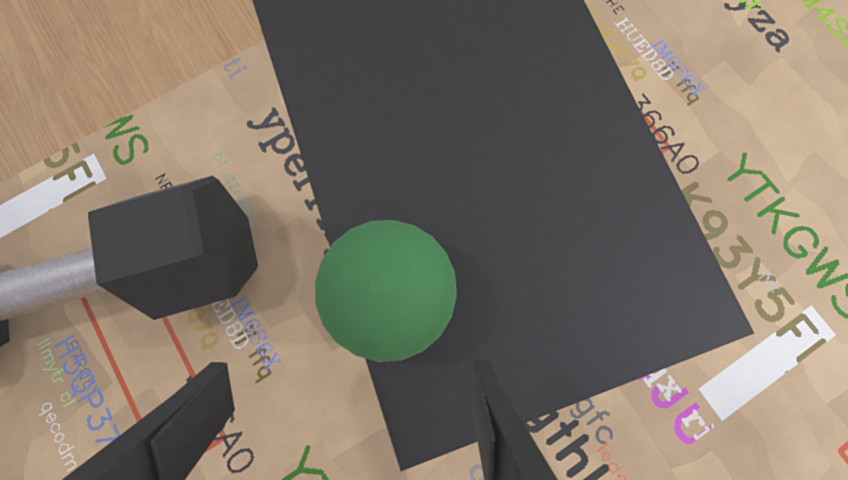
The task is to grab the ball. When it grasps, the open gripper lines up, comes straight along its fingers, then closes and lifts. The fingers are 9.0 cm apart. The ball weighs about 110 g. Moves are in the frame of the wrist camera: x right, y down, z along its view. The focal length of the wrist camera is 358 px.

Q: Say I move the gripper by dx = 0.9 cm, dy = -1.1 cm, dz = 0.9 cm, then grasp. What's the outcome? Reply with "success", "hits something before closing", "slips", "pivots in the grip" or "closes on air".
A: closes on air

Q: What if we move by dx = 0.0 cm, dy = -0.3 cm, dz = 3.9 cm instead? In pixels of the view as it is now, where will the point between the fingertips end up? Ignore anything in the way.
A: [368, 346]

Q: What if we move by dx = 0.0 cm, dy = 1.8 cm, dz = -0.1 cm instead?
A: [350, 436]

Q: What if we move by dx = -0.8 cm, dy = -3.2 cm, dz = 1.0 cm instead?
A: [336, 295]
